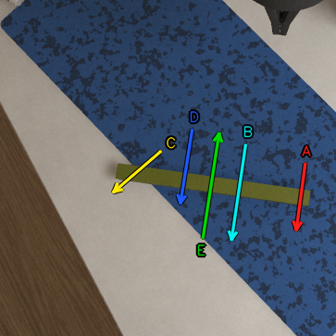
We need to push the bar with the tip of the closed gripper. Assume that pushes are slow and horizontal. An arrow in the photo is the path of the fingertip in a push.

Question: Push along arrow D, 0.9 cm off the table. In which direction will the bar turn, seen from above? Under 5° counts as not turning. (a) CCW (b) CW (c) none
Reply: a
